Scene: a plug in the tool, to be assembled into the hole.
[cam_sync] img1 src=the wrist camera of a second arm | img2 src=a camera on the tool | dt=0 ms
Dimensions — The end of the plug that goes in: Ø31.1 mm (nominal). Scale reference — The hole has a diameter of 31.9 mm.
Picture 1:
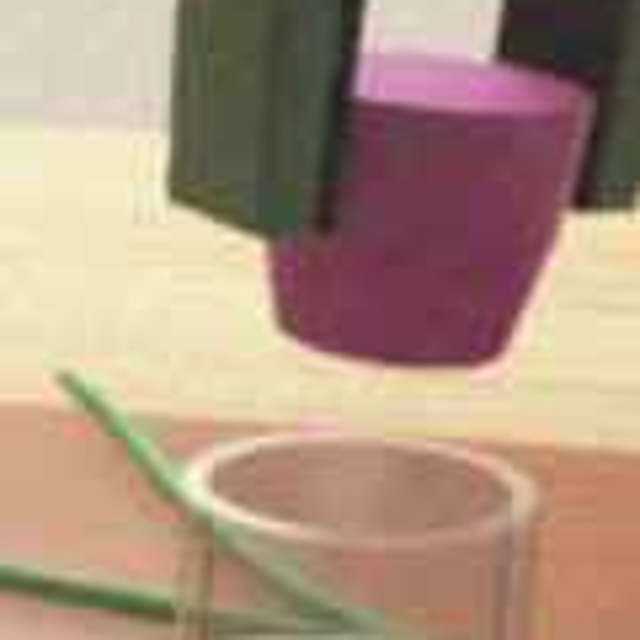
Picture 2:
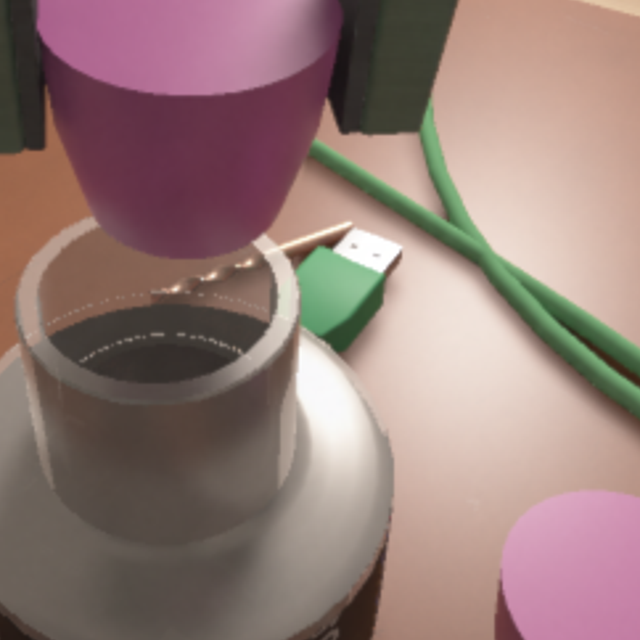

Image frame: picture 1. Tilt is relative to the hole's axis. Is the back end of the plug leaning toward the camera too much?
Yes
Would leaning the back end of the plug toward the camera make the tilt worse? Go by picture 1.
Yes
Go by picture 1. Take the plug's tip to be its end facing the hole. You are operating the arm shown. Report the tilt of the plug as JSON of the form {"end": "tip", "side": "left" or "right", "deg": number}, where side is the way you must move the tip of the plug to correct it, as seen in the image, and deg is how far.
{"end": "tip", "side": "right", "deg": 5}
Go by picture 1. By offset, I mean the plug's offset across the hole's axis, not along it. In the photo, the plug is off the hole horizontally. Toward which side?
The right side
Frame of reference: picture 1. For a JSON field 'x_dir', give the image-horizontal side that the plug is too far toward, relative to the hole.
right
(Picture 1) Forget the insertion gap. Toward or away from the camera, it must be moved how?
Toward the camera
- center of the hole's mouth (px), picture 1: x=358, y=483
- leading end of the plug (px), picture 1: x=389, y=333
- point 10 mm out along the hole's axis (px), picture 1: x=363, y=392
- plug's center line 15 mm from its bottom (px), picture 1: x=410, y=194
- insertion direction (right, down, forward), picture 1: [-0.01, 0.95, 0.30]
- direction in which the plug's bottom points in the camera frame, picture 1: [-0.08, 0.93, 0.35]
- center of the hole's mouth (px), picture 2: x=156, y=290
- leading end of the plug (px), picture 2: x=183, y=188
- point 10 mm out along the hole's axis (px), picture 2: x=152, y=232
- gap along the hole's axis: 15.4 mm
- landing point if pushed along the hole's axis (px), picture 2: x=187, y=279
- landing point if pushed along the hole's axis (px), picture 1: x=380, y=473
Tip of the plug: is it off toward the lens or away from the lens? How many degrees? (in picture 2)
Away from the lens, 5°
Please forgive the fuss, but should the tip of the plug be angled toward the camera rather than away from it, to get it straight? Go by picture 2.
Yes
